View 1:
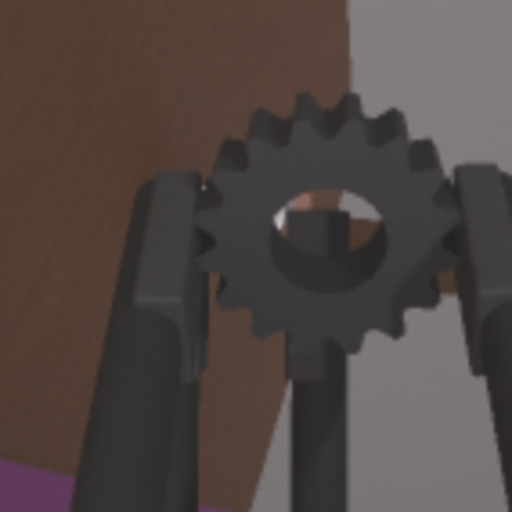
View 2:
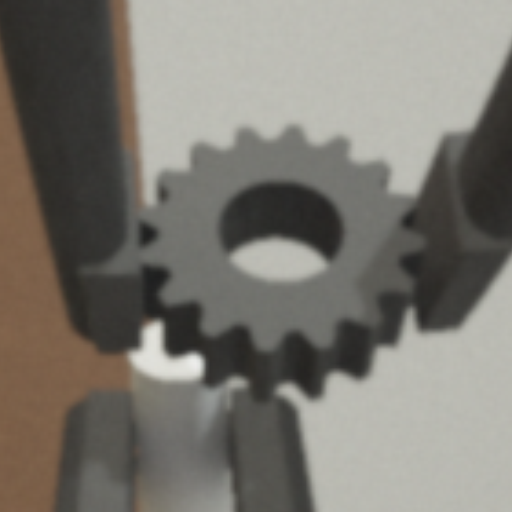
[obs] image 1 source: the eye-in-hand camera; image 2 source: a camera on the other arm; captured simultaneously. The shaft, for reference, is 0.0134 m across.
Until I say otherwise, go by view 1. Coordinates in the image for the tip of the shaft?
(241, 207)
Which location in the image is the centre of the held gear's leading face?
(327, 207)
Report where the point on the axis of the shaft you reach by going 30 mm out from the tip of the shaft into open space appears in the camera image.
(223, 214)
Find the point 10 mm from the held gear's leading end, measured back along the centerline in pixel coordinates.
(328, 235)
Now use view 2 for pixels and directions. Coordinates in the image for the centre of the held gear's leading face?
(276, 287)
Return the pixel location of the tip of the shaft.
(179, 349)
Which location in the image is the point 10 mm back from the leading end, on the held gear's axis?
(280, 241)
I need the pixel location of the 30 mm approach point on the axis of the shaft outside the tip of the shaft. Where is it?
(172, 152)
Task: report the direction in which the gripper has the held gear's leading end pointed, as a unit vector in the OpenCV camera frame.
[0.02, 0.72, 0.69]
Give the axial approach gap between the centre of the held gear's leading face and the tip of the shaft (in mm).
9.1 mm
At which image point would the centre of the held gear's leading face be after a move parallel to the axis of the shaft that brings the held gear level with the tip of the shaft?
(275, 342)
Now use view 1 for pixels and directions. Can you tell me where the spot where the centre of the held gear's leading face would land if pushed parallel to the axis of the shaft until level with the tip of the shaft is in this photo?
(327, 205)
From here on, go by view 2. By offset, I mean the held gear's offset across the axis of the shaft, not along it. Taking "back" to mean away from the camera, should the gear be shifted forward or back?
forward
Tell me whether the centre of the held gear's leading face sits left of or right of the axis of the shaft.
right
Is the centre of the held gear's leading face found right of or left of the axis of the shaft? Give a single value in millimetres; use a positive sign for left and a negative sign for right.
-13.0
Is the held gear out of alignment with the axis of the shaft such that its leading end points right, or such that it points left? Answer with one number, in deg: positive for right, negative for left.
-1.2
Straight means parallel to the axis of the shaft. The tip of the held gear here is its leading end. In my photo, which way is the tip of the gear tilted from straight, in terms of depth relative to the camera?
Away from the camera
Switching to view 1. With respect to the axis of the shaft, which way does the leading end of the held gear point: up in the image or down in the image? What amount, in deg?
up, 21.1°
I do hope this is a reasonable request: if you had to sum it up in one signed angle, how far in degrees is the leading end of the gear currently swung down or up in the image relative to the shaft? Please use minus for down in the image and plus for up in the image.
+21.1°
